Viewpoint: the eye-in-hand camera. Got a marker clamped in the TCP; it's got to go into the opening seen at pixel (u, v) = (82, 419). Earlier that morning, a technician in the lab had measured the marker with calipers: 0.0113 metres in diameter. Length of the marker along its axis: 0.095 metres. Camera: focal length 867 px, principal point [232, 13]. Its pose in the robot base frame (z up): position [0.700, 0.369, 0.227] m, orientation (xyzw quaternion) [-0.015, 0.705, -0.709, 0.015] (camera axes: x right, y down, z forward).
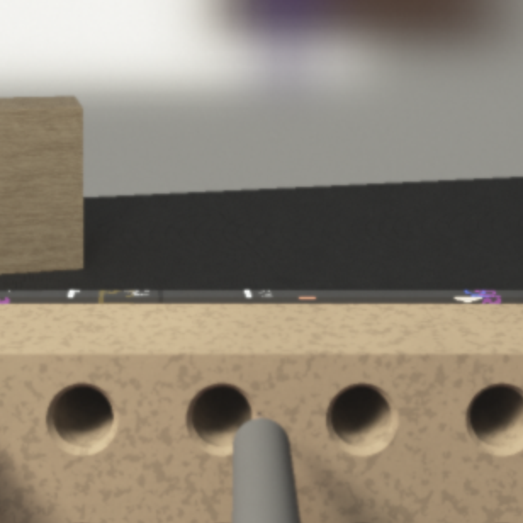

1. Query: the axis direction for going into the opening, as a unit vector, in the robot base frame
[0.04, -1.00, 0.00]
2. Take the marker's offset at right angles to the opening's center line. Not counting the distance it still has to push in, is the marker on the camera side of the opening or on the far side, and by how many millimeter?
On the camera side, 10.5 mm.
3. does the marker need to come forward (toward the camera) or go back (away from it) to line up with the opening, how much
back, 10.5 mm
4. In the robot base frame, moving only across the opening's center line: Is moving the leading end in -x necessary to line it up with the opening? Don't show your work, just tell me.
no
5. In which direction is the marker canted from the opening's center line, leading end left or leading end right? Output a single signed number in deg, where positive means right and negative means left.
0
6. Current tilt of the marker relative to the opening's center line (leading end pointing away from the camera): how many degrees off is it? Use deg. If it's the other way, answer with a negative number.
1
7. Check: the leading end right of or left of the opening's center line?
right
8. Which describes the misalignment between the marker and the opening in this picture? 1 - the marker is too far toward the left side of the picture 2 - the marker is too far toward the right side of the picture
2
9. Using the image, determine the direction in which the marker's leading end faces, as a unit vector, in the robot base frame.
[0.04, -1.00, -0.02]
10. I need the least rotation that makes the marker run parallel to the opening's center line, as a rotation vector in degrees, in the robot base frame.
[-1, 0, 0]
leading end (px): [259, 415]
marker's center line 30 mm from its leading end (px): [264, 489]
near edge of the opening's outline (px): [87, 389]
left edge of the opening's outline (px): [52, 414]
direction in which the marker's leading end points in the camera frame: [0.00, 0.02, 1.00]
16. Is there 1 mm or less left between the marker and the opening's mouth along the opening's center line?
no
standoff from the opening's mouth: 7.8 mm
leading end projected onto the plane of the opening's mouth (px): [258, 399]
